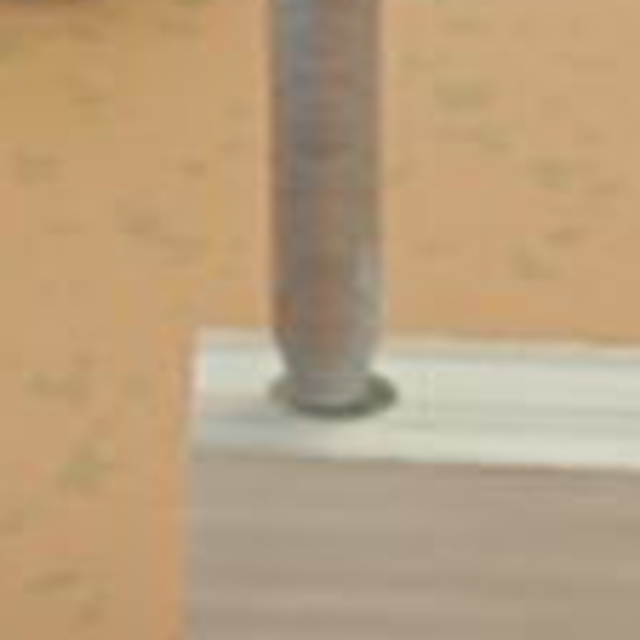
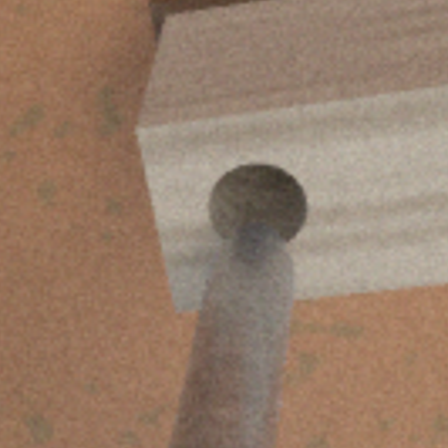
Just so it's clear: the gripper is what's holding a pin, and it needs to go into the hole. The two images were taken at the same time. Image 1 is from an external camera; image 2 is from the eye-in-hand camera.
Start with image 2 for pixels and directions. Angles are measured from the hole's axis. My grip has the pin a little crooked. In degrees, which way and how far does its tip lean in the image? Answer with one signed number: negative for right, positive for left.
-3°

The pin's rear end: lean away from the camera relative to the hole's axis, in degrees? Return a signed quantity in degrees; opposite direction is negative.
1

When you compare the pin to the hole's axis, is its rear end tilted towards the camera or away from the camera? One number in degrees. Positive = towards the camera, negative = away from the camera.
-1

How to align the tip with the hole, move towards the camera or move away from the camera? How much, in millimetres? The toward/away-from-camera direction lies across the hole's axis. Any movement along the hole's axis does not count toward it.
4 mm towards

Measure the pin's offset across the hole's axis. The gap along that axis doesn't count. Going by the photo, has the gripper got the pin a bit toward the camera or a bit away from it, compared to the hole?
A bit away from the camera, 4 mm.
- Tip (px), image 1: (327, 390)
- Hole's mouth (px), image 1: (333, 392)
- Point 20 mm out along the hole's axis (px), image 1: (344, 168)
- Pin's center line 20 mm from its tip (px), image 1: (325, 163)
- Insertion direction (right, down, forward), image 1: [-0.06, 0.95, 0.31]
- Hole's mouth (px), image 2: (257, 208)
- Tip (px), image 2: (256, 246)
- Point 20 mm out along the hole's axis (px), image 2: (250, 301)
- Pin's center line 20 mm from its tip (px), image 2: (239, 346)
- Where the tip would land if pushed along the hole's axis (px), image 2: (257, 238)
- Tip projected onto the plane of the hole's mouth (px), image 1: (325, 411)

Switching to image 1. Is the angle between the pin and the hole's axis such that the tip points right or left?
Right

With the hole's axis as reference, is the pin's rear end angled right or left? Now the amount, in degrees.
3° left
